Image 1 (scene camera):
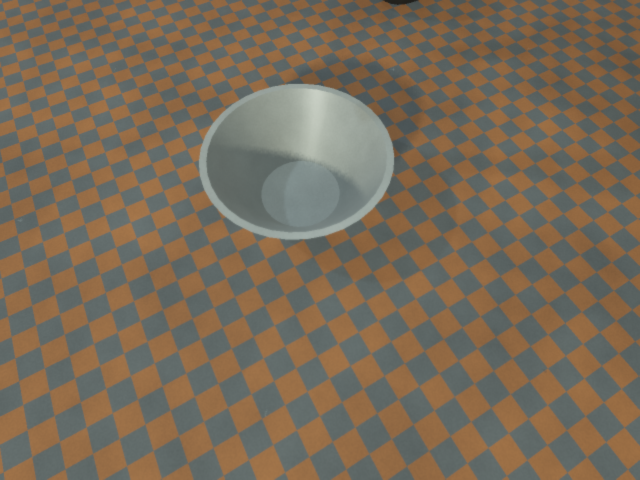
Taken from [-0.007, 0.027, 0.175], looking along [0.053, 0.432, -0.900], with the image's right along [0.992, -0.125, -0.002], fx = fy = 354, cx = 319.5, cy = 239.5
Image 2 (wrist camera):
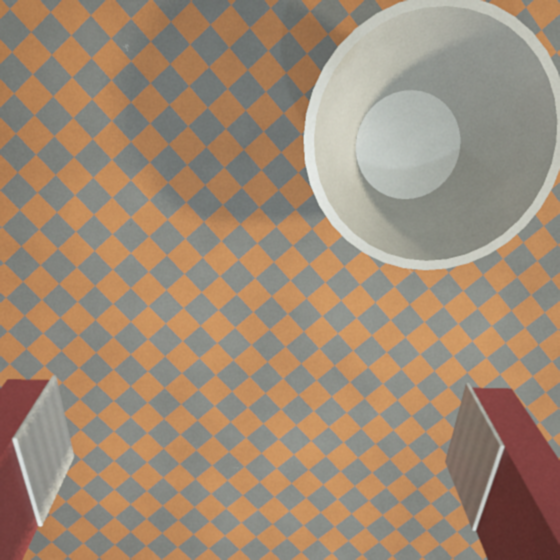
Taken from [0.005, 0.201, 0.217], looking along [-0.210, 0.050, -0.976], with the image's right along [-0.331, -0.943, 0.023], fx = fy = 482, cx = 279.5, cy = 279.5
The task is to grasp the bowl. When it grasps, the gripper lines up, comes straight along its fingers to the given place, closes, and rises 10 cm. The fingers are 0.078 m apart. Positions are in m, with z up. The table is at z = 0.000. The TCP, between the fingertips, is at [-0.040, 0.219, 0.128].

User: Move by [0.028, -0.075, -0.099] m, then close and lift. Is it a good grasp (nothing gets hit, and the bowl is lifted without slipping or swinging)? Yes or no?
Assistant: No

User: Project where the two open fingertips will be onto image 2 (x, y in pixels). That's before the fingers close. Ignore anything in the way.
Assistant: [322, 162] and [525, 169]

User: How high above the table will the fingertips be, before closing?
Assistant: 0.029 m

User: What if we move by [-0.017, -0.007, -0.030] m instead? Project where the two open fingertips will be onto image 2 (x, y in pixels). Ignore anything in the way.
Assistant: [164, 407] and [454, 412]

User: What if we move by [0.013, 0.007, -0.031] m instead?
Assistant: [70, 321] and [372, 328]

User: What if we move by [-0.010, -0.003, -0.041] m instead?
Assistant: [148, 372] and [418, 377]

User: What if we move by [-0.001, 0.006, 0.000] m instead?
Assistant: [38, 431] and [425, 437]

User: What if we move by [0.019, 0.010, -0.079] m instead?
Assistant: [109, 268] and [330, 274]

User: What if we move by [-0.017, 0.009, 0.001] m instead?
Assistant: [57, 507] and [434, 511]
